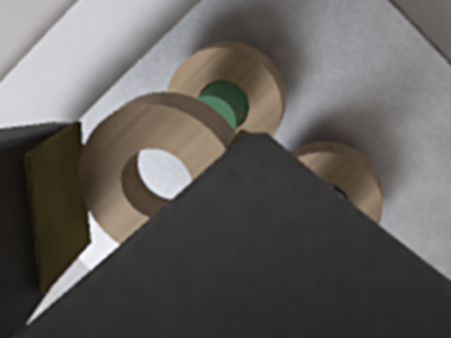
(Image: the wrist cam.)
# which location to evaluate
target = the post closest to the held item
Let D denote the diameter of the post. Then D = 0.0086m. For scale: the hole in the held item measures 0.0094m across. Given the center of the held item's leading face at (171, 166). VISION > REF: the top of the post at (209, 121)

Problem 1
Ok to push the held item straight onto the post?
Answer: Yes. It's lined up and straight, so slide it straight on.
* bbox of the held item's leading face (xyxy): [98, 91, 247, 237]
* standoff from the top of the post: 24.3 mm
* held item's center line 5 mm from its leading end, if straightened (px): (161, 178)
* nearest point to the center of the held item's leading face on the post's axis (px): (171, 166)
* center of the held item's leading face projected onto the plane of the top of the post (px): (209, 121)
